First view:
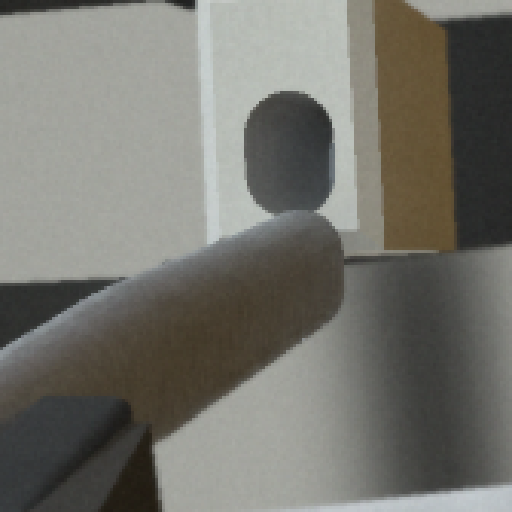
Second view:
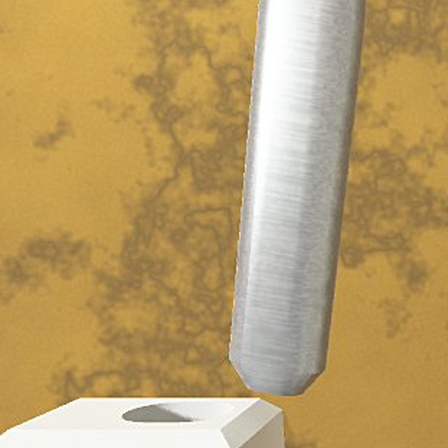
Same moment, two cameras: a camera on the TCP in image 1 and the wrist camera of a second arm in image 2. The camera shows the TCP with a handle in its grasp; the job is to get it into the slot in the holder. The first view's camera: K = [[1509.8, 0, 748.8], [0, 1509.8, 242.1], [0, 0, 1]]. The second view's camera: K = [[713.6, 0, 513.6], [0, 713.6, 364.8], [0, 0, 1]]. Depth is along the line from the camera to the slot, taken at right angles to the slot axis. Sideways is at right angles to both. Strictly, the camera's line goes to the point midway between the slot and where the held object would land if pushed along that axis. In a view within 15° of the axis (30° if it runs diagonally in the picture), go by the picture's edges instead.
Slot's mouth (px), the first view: (289, 154)
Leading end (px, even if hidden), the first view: (313, 264)
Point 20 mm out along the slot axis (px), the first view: (229, 141)
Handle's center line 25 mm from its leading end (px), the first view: (238, 306)
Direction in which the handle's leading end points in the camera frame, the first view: [0.01, -0.15, 0.99]
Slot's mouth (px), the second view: (178, 411)
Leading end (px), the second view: (275, 388)
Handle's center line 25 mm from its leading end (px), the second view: (292, 218)
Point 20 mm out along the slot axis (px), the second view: (165, 272)
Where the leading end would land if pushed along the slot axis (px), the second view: (276, 406)
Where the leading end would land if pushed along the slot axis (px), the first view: (320, 264)
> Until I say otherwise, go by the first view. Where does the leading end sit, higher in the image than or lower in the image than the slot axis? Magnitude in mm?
12.4 mm lower
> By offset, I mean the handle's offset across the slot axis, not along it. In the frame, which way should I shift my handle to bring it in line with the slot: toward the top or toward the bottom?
top
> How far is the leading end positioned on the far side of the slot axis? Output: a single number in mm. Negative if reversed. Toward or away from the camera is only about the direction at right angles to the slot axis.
-5.0
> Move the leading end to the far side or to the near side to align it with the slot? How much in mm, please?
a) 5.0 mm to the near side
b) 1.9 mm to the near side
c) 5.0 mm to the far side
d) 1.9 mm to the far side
c
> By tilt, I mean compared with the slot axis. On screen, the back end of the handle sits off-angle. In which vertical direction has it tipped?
Down
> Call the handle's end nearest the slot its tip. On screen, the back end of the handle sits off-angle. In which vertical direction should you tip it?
Up
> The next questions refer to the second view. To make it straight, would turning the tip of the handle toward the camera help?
Yes
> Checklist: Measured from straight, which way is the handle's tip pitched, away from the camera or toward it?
The tip is pitched 4° away from the camera.
